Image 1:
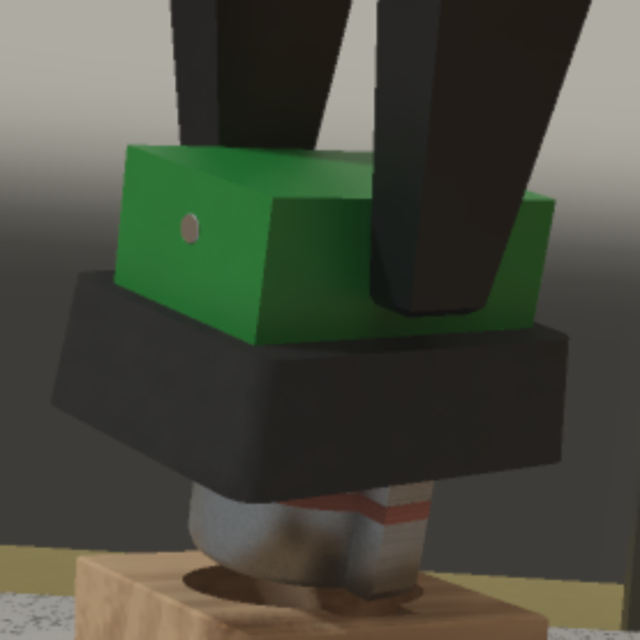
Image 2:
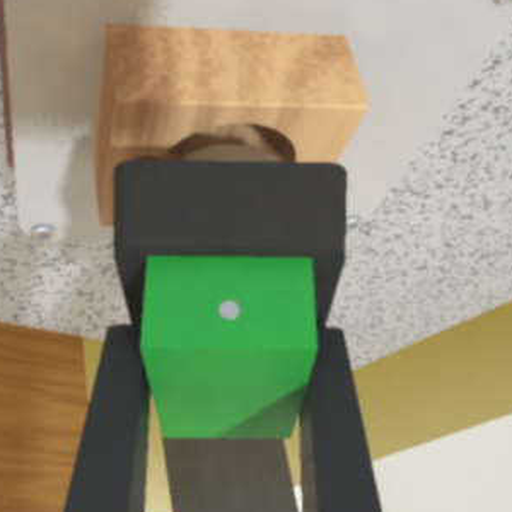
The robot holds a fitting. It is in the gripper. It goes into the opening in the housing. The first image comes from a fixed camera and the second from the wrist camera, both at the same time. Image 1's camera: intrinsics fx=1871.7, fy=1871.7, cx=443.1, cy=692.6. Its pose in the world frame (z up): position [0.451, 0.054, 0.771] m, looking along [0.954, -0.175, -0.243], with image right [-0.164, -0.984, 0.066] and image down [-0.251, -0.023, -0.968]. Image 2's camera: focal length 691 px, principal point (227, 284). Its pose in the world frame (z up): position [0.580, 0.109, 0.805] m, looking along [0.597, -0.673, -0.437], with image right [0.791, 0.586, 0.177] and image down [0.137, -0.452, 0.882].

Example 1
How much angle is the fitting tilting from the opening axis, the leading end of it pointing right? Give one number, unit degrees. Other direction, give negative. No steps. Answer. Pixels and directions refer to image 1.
-4.9

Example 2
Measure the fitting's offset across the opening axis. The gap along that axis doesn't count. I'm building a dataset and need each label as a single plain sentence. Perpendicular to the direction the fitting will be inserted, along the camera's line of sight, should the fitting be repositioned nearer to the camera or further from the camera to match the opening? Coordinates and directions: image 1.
It should be repositioned further from the camera.

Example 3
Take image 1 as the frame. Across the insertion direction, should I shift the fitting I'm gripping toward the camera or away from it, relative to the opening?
I should shift it away from the camera.

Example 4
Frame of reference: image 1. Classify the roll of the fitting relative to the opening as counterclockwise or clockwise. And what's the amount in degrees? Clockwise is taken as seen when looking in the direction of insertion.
counterclockwise, 12.5°

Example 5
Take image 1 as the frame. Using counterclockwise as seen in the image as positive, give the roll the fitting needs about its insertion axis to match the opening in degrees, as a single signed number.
-12.5

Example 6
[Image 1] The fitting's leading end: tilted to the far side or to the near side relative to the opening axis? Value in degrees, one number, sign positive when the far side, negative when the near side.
+10.0

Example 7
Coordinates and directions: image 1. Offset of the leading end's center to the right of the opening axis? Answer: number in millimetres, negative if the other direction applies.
-1
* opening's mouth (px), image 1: (303, 584)
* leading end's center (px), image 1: (296, 548)
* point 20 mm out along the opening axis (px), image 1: (312, 400)
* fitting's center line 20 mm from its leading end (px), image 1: (321, 368)
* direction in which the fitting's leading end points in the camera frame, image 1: [-0.16, 0.90, 0.40]
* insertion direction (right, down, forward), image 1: [-0.07, 0.97, 0.24]
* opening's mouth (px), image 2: (225, 171)
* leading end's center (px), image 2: (229, 185)
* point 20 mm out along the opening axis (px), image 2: (246, 266)
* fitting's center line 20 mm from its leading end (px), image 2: (228, 283)
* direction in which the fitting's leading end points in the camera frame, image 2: [0.01, -0.87, 0.49]
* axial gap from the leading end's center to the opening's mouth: 4 mm
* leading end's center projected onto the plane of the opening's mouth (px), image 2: (225, 167)
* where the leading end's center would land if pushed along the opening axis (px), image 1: (294, 585)
